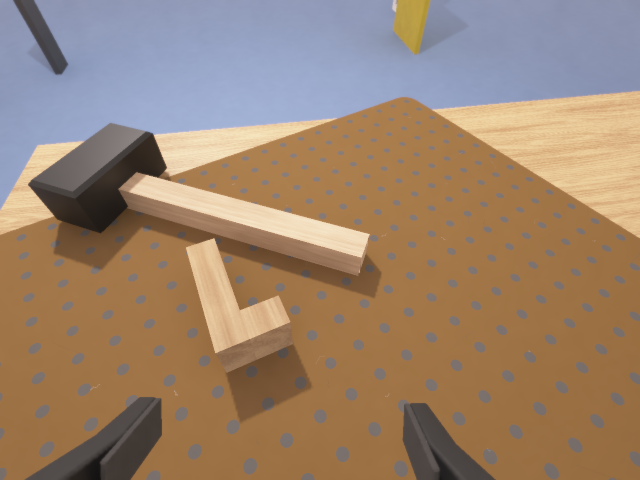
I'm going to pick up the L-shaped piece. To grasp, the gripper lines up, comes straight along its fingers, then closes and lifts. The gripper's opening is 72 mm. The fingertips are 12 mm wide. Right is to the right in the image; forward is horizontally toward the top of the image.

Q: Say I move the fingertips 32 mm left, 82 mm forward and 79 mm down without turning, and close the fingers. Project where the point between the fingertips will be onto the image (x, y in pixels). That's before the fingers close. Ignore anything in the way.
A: (249, 305)

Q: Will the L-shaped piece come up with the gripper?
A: Yes.

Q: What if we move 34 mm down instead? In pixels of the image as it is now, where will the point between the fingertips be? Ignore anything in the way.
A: (289, 440)

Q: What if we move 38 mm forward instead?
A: (289, 304)
